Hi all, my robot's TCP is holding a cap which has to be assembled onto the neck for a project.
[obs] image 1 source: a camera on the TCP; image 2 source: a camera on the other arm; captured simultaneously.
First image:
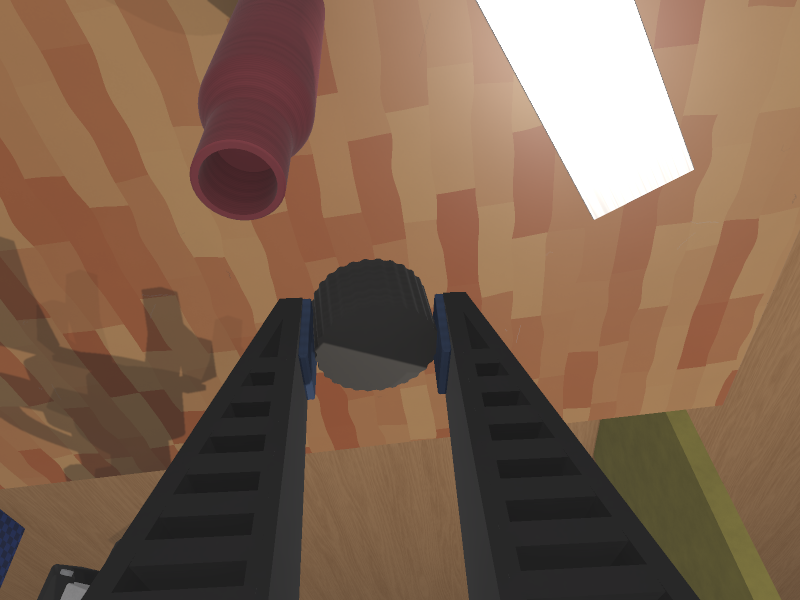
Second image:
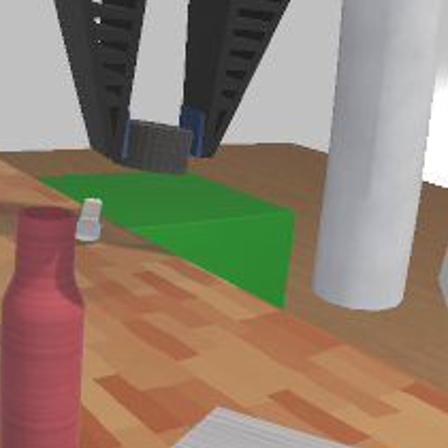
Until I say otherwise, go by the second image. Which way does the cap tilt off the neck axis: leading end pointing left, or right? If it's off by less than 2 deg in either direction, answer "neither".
Left
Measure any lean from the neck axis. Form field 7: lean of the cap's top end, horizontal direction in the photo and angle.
Right, 5°
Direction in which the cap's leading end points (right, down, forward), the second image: [-0.17, 0.98, 0.12]
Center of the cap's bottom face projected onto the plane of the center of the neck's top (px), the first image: (367,246)
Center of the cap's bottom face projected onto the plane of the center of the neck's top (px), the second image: (143,225)
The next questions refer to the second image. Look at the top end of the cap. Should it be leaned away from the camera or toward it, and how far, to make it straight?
Toward the camera, 4 degrees
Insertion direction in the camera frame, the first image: [-0.05, -0.68, 0.73]
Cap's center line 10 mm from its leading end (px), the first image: (375,336)
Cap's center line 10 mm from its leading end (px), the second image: (153,137)
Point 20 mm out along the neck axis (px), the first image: (223,239)
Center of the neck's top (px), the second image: (47,213)
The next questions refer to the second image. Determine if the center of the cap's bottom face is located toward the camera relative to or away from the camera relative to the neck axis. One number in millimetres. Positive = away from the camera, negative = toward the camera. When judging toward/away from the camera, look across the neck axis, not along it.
-7
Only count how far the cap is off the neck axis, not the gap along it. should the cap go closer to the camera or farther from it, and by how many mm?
farther from the camera, 7 mm
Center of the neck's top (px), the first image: (238,183)
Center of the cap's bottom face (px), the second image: (148,166)
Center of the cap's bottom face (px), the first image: (369,304)
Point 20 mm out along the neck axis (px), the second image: (50,155)
